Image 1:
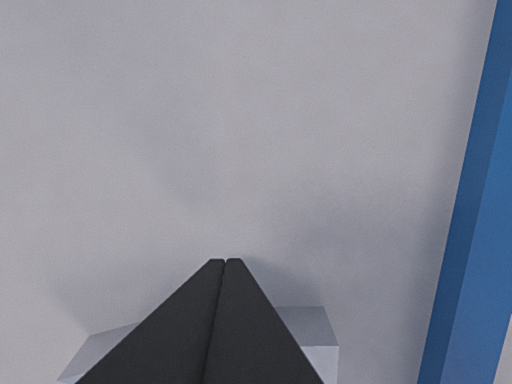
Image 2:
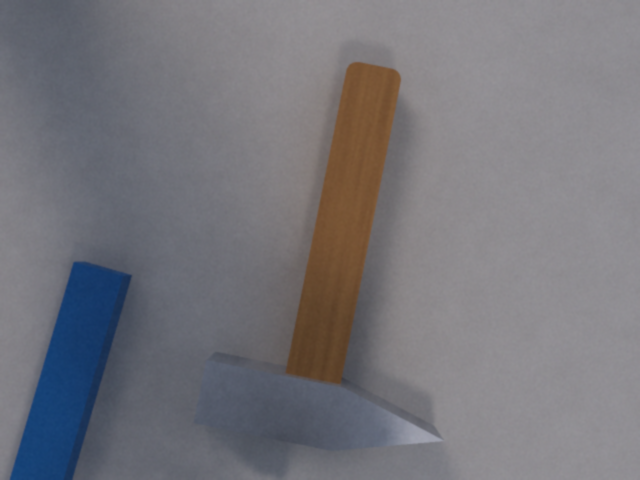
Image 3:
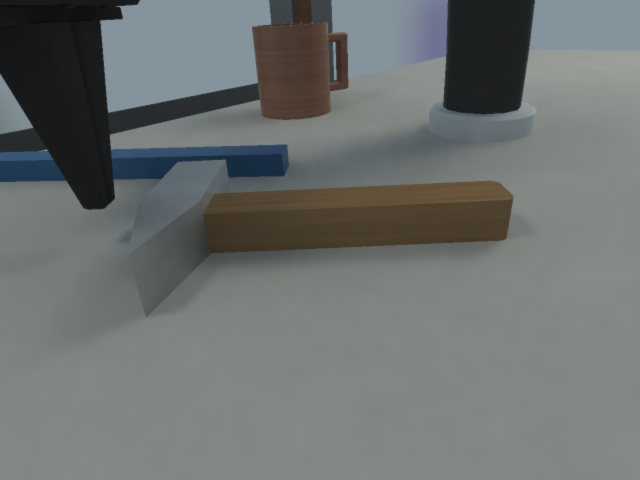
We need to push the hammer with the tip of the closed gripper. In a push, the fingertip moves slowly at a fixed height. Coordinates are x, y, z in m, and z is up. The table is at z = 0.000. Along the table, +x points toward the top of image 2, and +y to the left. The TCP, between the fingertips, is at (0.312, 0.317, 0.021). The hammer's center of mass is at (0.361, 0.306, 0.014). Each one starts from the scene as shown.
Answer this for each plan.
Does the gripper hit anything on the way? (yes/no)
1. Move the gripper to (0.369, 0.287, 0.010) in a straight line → yes
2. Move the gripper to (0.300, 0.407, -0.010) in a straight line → yes
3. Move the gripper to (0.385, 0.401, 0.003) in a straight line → yes
